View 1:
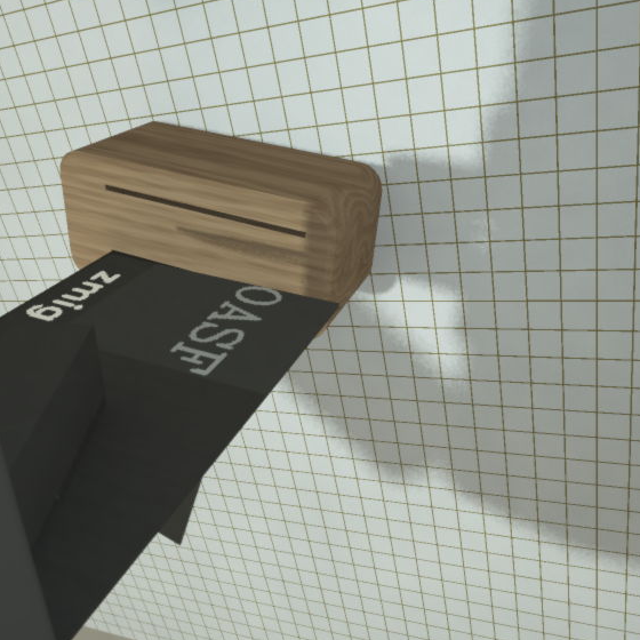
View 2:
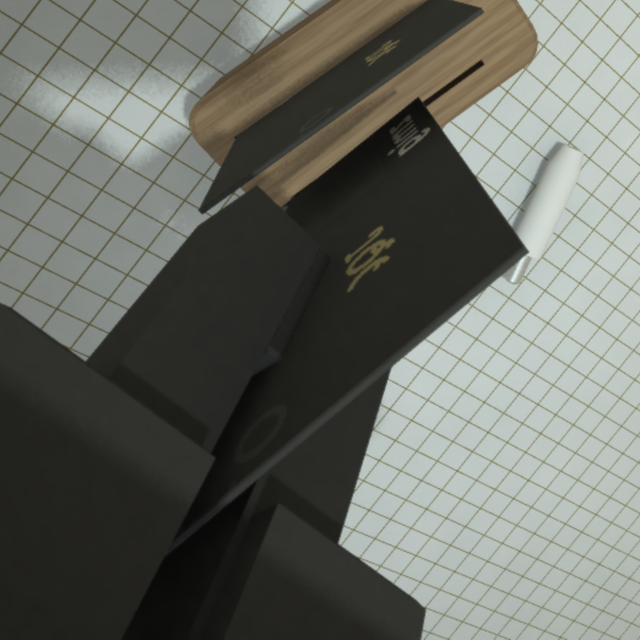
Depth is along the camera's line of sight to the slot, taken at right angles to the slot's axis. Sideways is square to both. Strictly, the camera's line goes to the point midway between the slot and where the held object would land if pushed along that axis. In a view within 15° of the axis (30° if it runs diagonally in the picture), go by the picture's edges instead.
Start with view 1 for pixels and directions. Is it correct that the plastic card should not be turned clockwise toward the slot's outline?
No
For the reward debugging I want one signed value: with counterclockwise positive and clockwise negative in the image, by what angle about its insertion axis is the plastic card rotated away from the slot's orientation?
3°
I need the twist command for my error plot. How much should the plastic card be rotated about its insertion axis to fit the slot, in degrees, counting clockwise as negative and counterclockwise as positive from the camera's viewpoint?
-3°
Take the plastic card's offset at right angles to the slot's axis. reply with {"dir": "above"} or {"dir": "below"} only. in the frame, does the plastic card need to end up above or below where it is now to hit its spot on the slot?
{"dir": "above"}
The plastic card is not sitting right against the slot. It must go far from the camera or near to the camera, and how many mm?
Far from the camera, by 9.2 mm.
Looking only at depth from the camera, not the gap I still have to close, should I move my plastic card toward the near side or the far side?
Toward the far side.
